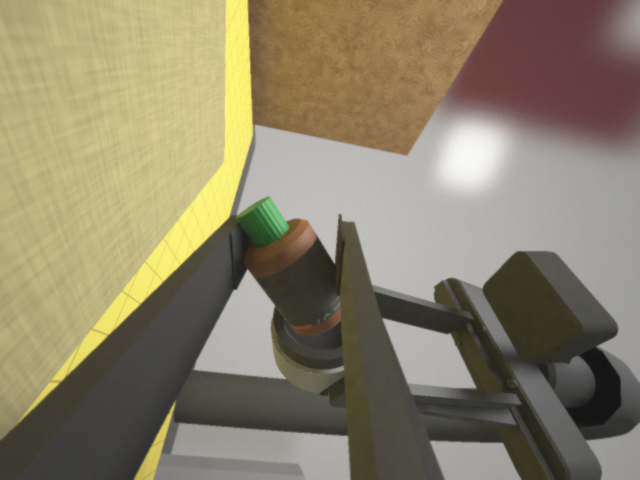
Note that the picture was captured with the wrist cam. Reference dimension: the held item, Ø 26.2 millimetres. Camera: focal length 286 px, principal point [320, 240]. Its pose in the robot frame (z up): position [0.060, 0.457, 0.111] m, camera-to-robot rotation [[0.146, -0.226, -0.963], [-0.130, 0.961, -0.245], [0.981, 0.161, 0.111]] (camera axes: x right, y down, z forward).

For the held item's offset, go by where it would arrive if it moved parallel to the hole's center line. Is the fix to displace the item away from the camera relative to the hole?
Yes
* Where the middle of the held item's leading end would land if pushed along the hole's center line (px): [323, 325]
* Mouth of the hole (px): [322, 312]
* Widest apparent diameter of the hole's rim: 77 px
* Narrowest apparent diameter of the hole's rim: 64 px
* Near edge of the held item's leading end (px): [319, 333]
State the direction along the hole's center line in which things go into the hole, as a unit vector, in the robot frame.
[-0.79, 0.60, 0.16]
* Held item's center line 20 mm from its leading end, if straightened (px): [327, 275]
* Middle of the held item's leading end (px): [324, 312]
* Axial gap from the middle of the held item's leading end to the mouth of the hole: 8 mm
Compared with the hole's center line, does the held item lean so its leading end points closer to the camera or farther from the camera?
Closer
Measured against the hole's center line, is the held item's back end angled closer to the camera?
No
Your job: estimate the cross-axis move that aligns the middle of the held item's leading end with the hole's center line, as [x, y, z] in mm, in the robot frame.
[-3.7, -4.8, -0.3]
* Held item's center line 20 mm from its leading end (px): [297, 272]
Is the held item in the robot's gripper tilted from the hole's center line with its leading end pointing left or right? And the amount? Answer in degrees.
33° right
